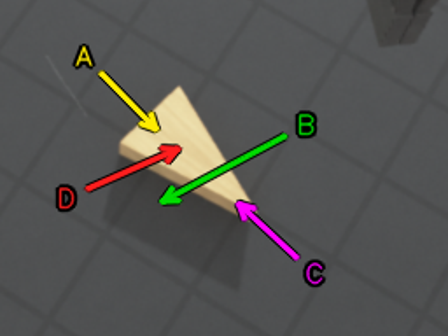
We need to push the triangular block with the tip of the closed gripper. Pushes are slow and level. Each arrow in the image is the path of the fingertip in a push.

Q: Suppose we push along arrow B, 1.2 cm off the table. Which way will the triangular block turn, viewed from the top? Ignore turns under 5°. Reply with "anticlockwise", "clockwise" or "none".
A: clockwise
